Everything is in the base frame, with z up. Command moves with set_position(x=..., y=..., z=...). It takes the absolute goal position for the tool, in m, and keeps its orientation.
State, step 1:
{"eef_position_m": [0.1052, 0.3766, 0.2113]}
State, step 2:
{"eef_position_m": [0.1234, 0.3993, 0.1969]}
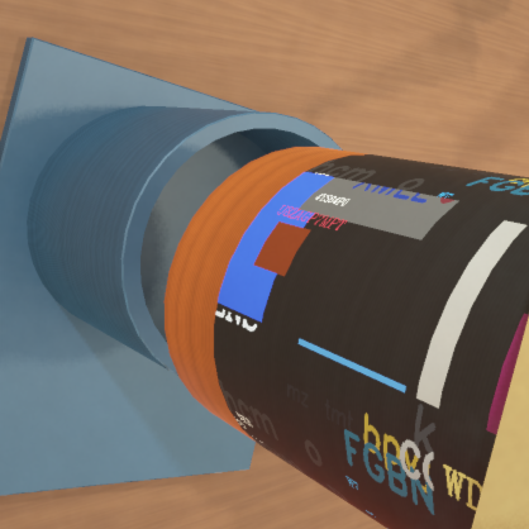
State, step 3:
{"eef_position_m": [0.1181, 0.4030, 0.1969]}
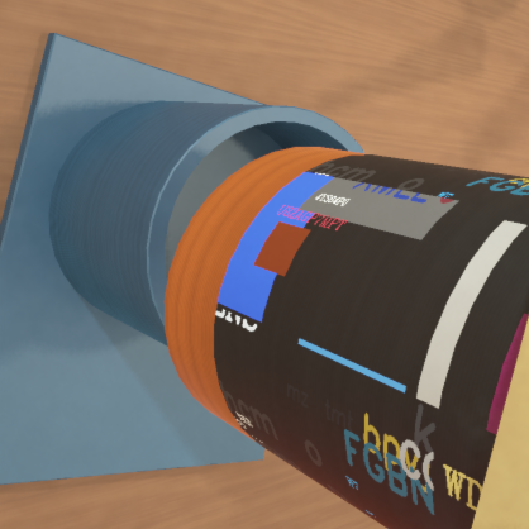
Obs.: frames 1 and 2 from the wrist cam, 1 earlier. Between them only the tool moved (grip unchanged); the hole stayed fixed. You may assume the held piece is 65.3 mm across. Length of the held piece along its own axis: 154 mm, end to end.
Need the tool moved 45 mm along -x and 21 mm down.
set_position(x=0.0731, y=0.4030, z=0.1759)
